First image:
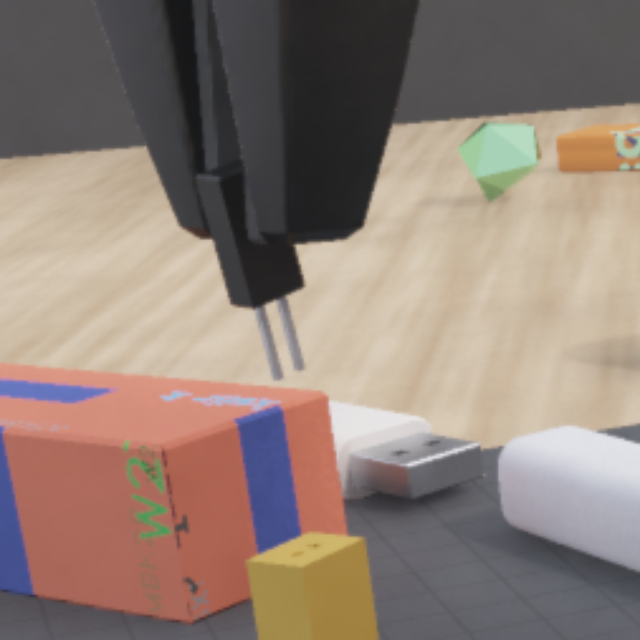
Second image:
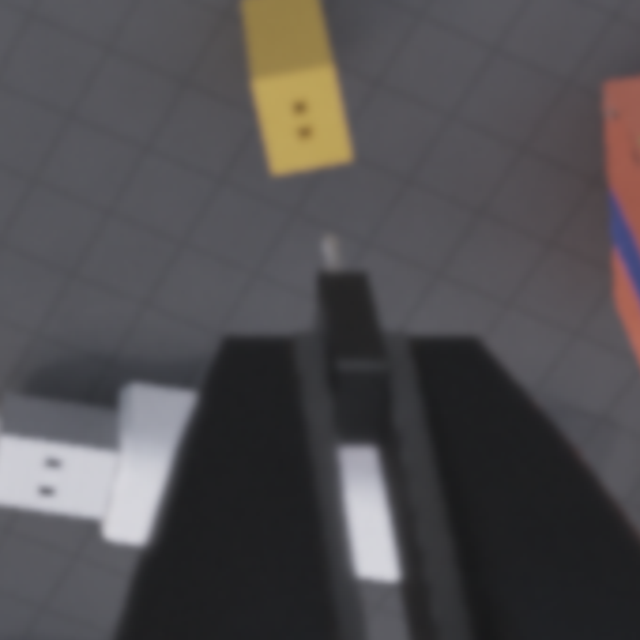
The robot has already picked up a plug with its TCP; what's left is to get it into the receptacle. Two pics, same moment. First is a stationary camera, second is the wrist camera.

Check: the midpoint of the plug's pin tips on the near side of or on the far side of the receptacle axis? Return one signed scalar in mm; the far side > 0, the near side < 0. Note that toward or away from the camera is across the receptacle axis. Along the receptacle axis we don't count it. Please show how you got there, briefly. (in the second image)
The second image: tip at x=329, y=256, receptacle at x=302, y=120
The first image: tip at x=289, y=374, receptacle at x=306, y=549
Let g be the gap along the axis, d the offset away from the second image's camera, and s the offset to the right in the second image
s ≈ 0.2 mm
In the second image it looks 10.2 mm out along the axis: 0.54 g + 0.84 d = 10.2
In the first image it looks 16.2 mm out along the axis: 0.96 g + 0.2 d + 0.19 s = 16.2
Solving: g = 16.5 mm, d = 1.5 mm
Answer: 1.5
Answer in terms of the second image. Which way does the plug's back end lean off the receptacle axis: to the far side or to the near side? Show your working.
If it were straight, the plug would be seen about 37° from end-on
It's seen about 29° from end-on
Its back end leans 37 - 29 = 8° to the near side, so its tip points to the far side
Answer: Near side
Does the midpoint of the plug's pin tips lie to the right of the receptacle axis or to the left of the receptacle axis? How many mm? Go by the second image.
Right, 0.2 mm
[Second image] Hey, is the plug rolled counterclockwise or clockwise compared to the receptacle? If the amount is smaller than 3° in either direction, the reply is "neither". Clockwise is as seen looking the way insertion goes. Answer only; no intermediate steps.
Clockwise
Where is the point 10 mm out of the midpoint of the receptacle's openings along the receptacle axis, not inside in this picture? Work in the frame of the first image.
x=290, y=446
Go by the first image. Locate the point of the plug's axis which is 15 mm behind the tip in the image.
x=247, y=217
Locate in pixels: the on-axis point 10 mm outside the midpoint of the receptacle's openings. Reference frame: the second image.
x=314, y=190
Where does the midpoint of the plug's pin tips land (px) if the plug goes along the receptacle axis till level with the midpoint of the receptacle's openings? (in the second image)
x=307, y=134
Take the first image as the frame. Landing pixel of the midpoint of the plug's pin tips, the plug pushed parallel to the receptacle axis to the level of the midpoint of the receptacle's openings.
x=314, y=544
